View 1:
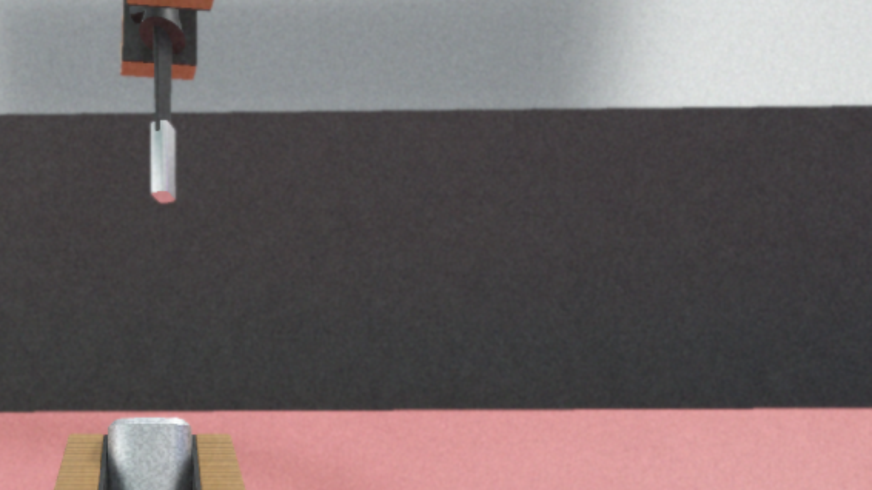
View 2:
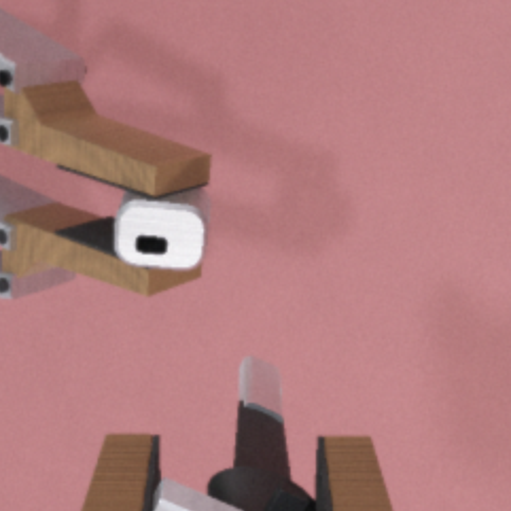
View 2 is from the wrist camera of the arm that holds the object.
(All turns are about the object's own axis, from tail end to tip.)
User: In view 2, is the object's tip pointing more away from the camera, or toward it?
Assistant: away
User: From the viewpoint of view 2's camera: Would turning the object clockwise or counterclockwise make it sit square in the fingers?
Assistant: counterclockwise
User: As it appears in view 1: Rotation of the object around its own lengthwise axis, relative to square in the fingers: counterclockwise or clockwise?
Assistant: counterclockwise
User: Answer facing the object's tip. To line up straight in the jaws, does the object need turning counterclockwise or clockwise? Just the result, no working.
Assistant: clockwise
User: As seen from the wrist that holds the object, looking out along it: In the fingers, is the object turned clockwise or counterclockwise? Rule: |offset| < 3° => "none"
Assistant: clockwise
